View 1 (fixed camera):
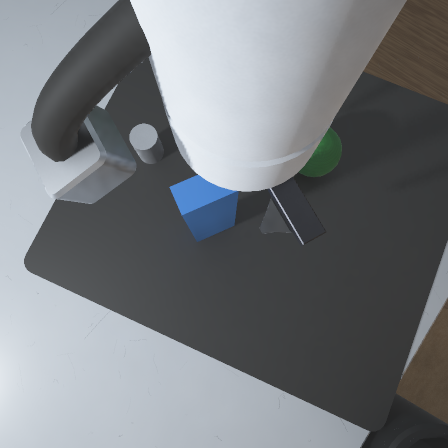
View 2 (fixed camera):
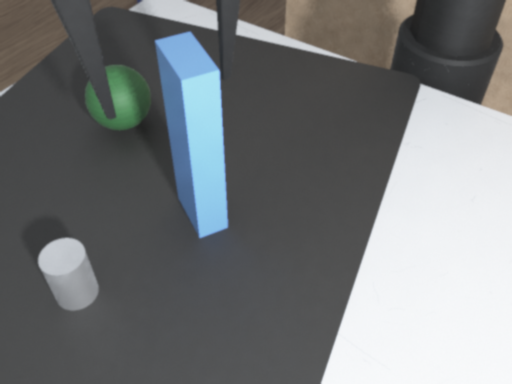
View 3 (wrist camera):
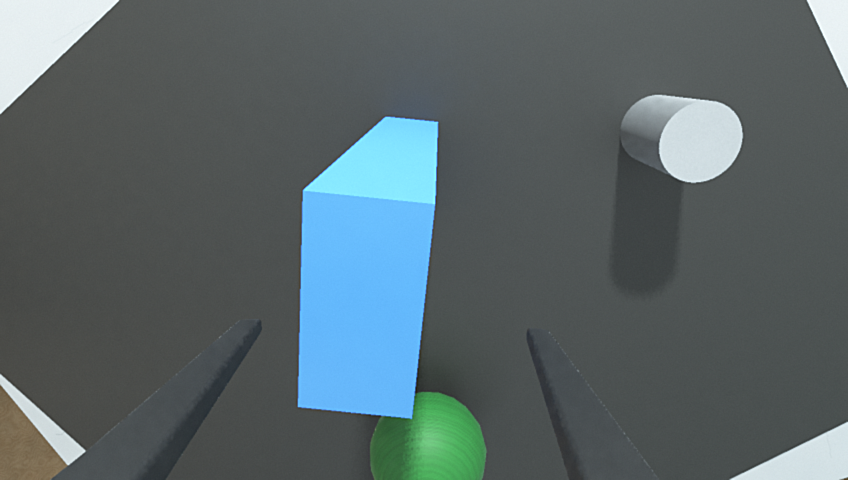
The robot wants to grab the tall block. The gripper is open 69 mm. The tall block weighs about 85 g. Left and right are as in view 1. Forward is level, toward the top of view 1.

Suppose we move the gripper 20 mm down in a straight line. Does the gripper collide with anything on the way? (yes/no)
no
